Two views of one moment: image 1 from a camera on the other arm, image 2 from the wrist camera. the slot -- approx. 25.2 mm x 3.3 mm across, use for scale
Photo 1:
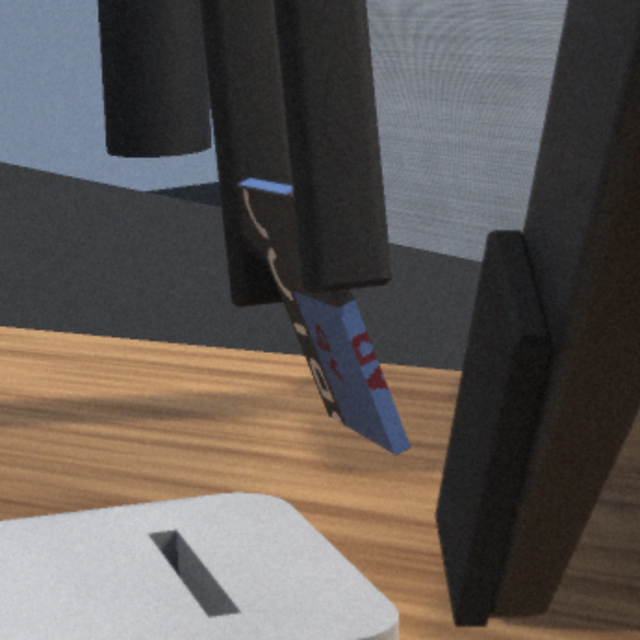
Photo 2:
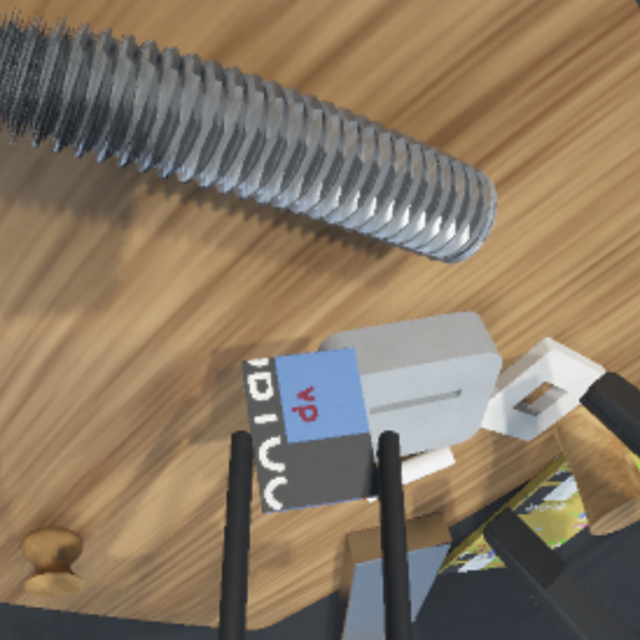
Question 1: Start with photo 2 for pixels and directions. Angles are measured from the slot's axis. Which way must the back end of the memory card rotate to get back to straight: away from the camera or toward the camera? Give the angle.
Toward the camera, 18°

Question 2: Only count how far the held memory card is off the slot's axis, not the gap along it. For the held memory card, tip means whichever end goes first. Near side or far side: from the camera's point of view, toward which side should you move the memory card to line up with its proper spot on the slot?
Far side

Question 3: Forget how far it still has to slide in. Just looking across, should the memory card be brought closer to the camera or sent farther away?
farther away

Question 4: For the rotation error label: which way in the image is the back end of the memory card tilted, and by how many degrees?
Left, 9°

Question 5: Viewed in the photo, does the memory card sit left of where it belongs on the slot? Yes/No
Yes
